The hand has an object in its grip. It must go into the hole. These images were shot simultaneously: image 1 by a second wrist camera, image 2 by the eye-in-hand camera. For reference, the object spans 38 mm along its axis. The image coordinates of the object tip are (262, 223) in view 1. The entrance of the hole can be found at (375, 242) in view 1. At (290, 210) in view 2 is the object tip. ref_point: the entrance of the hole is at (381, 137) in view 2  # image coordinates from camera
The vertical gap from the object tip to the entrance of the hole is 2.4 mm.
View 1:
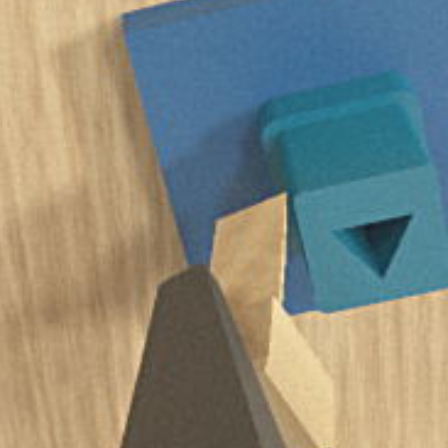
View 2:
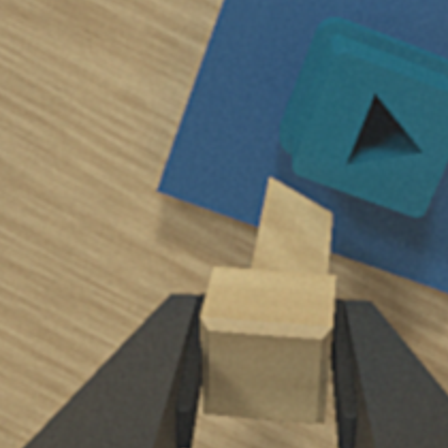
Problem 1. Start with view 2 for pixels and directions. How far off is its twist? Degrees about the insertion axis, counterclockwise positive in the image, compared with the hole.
+18
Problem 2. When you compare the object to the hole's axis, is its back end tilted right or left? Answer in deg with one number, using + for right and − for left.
-6
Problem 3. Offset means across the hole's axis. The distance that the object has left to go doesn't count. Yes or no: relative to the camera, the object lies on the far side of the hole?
Yes
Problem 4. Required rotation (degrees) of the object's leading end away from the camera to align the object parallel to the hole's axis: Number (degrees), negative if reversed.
+9
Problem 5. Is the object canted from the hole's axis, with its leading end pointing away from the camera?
no
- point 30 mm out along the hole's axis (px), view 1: (431, 392)
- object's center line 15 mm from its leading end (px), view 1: (255, 295)
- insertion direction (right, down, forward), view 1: [0.01, -0.46, 0.89]
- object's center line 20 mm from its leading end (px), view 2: (277, 289)
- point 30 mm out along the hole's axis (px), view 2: (406, 205)
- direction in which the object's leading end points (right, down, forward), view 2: [0.10, -0.49, 0.86]
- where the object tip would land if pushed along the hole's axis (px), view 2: (289, 205)
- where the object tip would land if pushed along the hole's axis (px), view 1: (260, 213)
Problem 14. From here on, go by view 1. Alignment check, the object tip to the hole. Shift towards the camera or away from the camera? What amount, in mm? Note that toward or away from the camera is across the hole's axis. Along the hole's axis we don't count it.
9.6 mm away
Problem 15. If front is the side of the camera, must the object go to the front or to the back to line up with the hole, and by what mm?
To the back, 9.6 mm.
